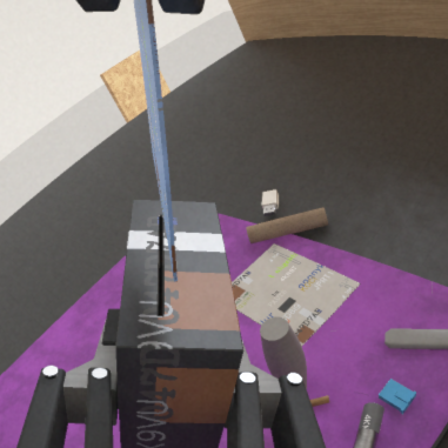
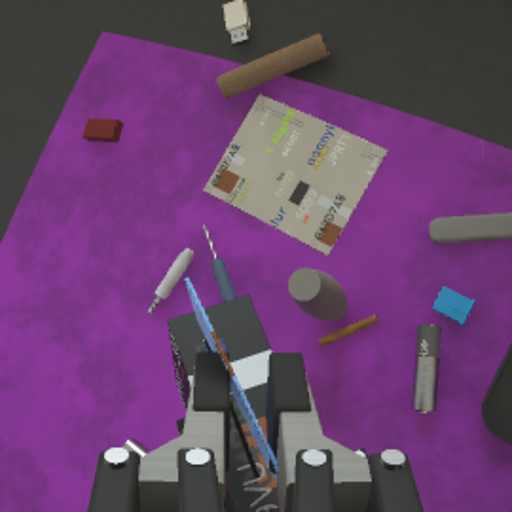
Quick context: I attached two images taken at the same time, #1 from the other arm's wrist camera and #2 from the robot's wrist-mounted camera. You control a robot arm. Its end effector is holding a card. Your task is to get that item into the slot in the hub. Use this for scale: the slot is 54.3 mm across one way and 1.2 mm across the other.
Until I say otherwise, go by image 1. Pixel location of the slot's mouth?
(161, 257)
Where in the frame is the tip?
(163, 208)
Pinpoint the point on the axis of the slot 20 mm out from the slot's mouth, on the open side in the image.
(163, 200)
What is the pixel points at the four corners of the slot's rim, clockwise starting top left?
(159, 216), (163, 216), (162, 312), (158, 312)
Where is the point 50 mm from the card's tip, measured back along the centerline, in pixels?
(145, 49)
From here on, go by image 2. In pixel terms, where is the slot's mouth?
(231, 406)
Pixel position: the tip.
(232, 391)
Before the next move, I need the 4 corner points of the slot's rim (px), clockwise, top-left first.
(205, 341), (208, 340), (258, 474), (255, 475)
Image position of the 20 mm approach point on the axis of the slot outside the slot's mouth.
(233, 389)
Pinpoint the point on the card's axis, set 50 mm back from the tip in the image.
(237, 392)
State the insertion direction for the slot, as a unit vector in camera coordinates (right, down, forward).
[0.00, 0.34, 0.94]
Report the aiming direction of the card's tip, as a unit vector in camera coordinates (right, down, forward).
[0.01, 0.04, 1.00]
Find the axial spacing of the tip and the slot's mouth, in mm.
17.3 mm
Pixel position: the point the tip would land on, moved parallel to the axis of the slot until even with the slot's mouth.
(231, 406)
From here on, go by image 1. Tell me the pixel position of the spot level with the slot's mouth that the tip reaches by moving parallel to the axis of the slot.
(161, 257)
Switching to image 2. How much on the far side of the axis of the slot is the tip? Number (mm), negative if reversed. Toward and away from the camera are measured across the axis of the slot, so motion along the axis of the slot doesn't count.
0.1
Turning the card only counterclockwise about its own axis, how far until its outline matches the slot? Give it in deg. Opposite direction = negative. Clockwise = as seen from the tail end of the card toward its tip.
-6
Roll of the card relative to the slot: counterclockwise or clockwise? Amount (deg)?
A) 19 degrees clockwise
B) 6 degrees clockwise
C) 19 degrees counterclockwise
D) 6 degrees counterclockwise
D
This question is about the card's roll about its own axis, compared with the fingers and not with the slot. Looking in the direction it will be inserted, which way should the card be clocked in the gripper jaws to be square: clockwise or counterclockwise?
Clockwise
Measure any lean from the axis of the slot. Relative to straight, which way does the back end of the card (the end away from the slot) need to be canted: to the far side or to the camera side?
Far side
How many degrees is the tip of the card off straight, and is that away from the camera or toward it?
17°, away from the camera
